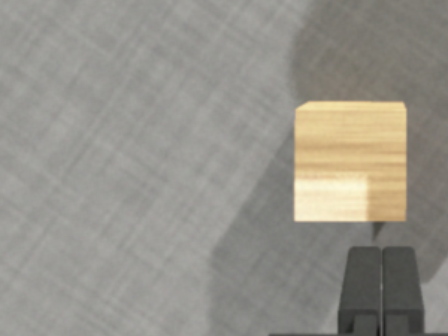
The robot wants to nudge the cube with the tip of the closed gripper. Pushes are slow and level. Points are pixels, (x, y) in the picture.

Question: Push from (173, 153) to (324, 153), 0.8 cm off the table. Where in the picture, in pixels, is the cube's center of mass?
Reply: (353, 156)

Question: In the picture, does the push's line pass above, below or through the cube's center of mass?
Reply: Through it

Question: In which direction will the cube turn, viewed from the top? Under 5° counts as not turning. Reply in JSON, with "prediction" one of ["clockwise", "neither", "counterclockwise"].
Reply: {"prediction": "neither"}
